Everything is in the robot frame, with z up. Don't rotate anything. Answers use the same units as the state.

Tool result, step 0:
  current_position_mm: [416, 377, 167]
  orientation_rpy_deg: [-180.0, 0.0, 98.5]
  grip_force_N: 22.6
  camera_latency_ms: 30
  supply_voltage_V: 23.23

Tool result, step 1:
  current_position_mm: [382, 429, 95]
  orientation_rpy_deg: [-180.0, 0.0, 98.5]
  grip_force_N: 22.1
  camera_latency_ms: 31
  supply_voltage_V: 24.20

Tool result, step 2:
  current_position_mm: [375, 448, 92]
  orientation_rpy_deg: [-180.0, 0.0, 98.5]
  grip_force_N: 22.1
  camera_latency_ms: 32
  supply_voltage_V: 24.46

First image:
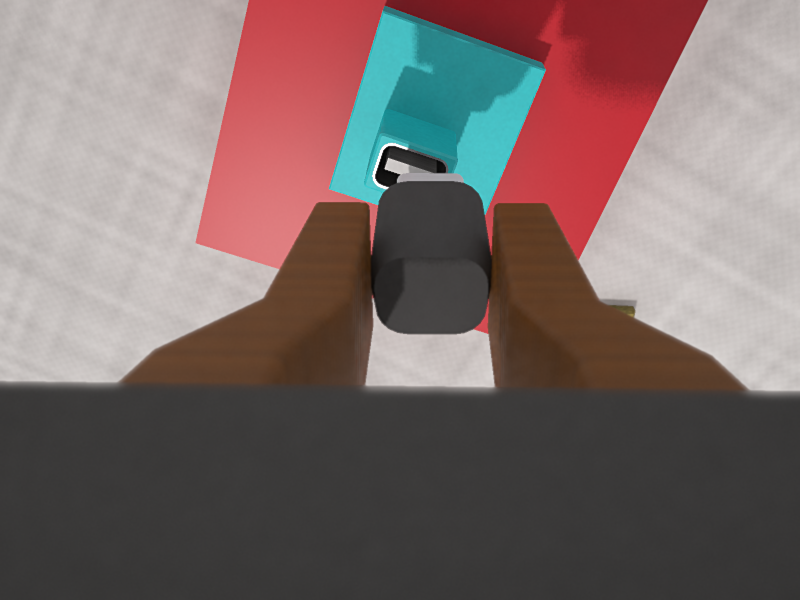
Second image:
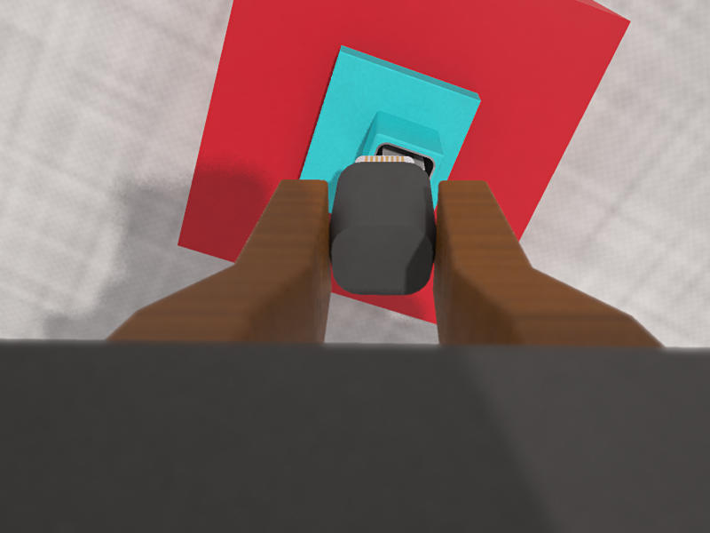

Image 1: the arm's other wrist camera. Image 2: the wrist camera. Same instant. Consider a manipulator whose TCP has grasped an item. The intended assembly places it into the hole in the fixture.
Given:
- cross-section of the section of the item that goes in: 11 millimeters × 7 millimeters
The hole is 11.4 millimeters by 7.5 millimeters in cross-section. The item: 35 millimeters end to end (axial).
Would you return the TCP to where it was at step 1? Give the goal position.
[382, 429, 95]
